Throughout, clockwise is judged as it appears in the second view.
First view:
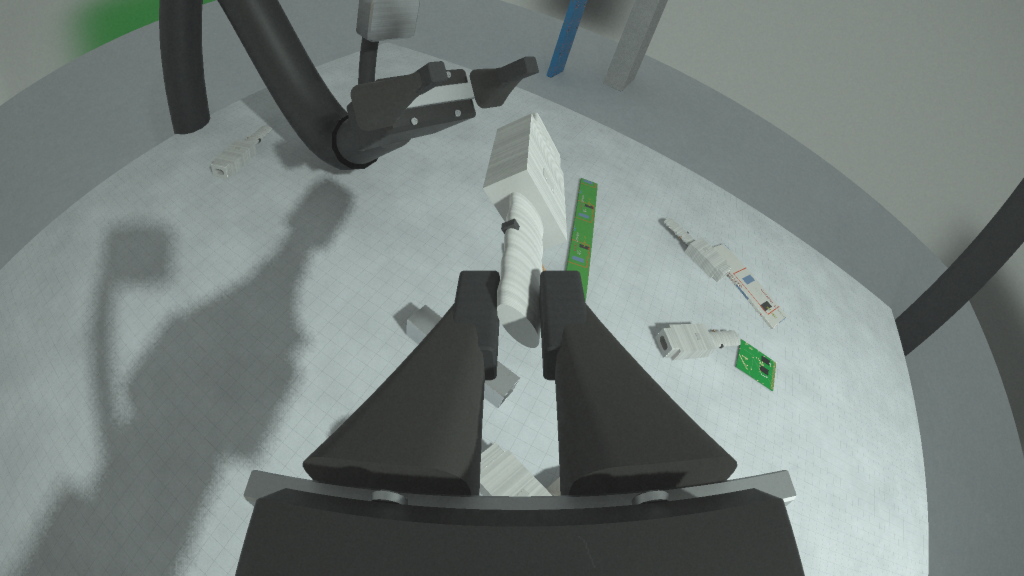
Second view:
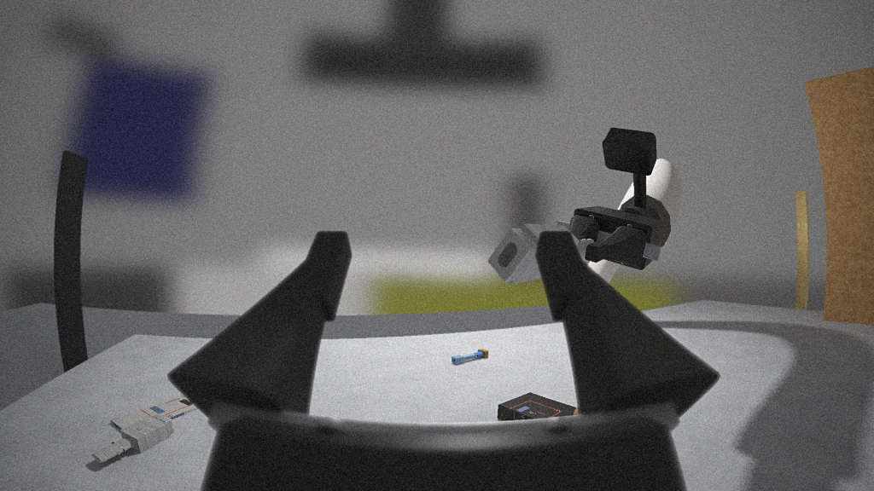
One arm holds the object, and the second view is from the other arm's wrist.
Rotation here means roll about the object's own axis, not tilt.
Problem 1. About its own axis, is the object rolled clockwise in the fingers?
Yes

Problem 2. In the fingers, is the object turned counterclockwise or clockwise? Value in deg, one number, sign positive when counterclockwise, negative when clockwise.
-27

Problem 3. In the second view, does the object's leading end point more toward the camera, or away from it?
Toward
